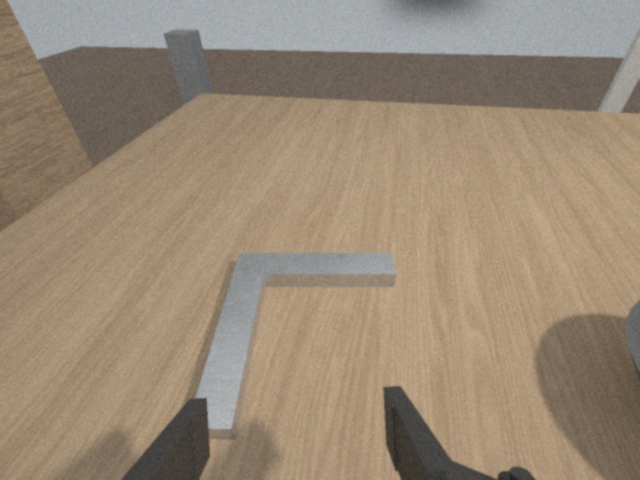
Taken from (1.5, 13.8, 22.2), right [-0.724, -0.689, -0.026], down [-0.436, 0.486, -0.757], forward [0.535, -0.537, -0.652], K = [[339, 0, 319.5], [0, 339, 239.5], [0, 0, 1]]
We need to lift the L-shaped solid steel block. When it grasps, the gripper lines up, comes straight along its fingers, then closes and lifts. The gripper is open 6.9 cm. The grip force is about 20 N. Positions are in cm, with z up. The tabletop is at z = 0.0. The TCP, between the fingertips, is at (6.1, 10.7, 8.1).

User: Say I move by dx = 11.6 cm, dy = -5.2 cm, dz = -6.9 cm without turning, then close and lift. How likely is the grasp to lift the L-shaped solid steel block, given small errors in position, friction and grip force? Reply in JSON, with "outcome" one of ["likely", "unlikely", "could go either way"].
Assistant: {"outcome": "likely"}

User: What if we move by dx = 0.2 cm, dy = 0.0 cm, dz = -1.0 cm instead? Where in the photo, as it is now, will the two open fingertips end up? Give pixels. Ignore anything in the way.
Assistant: (211, 432) and (377, 421)

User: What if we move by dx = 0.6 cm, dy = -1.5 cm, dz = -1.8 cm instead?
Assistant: (240, 407) and (389, 398)

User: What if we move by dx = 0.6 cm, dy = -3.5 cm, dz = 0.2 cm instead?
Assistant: (267, 354) and (418, 345)

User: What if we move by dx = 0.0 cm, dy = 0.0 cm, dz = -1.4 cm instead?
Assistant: (216, 439) and (381, 429)

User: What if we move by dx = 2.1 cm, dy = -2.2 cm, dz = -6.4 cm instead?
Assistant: (248, 415) and (366, 407)

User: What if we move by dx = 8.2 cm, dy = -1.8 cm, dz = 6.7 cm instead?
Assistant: (99, 187) and (264, 179)
